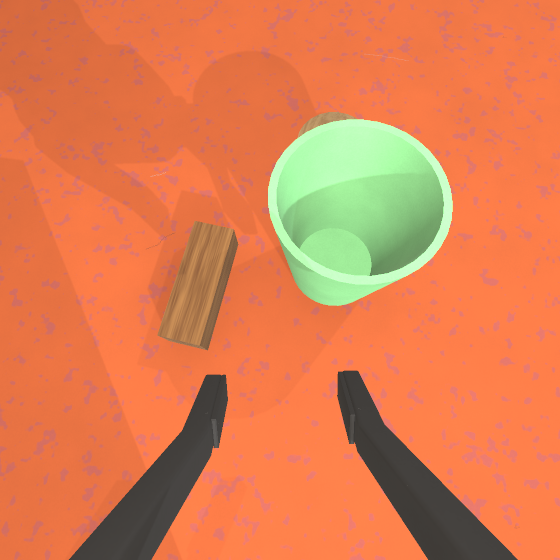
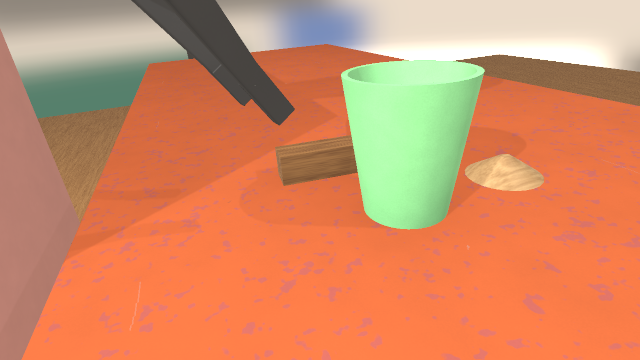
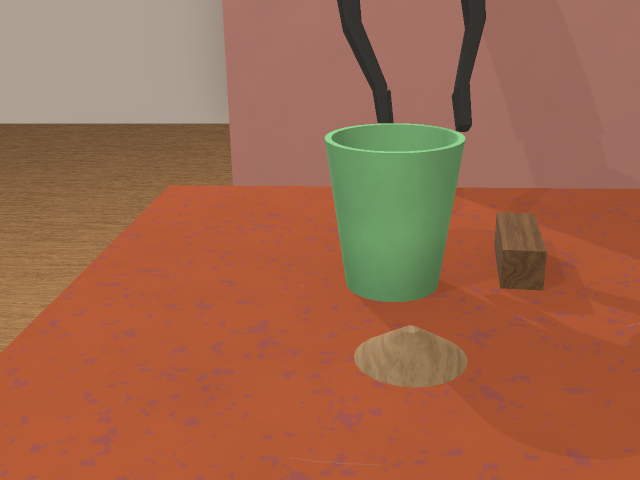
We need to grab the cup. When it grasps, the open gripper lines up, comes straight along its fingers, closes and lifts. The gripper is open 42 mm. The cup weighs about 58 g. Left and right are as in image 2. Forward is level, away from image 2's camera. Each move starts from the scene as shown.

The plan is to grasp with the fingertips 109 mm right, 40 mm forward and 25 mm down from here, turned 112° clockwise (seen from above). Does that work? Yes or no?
No

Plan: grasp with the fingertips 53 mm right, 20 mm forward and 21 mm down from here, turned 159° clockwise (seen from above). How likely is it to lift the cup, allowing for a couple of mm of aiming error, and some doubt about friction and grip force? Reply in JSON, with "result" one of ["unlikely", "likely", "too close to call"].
{"result": "likely"}

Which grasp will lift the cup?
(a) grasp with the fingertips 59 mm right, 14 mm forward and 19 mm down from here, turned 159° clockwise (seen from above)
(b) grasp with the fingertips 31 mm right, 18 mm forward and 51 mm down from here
(a)
